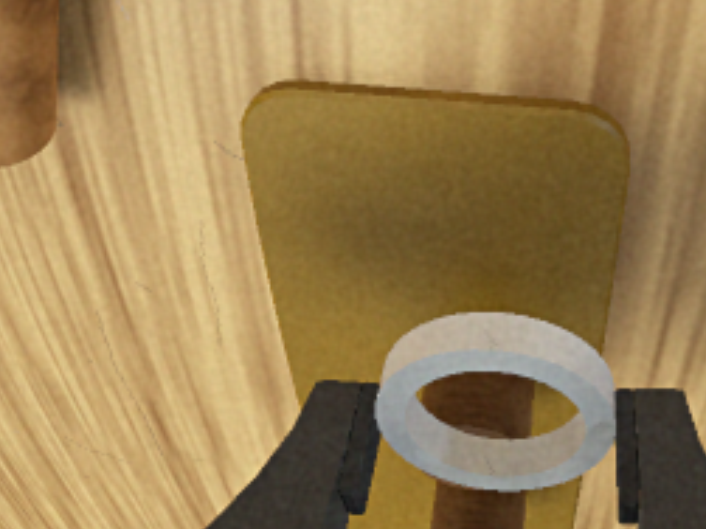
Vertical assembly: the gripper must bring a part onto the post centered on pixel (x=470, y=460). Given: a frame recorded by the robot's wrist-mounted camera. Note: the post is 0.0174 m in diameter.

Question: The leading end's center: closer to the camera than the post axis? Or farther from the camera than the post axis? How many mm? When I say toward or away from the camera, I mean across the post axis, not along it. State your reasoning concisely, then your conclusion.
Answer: Leading end at (498, 390), post at (470, 460)
Gap along the axis ≈ 9.2 mm
Pushed straight on, it lands at (504, 331)
Its miss has a component of 130.9 px closer to the camera
Scale that way ≈ 4.44 px/mm
Offset = 130.9 / 4.44 = 29.5 mm
Final answer: closer, 29.5 mm
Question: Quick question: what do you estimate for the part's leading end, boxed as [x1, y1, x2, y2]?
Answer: [383, 310, 614, 454]
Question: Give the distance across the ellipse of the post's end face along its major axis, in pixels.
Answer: 118 px
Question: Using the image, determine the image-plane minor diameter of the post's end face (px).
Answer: 62 px
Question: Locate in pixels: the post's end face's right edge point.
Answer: (529, 466)
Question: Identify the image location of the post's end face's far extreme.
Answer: (468, 489)
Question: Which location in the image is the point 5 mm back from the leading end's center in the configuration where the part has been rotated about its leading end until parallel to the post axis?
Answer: (494, 425)
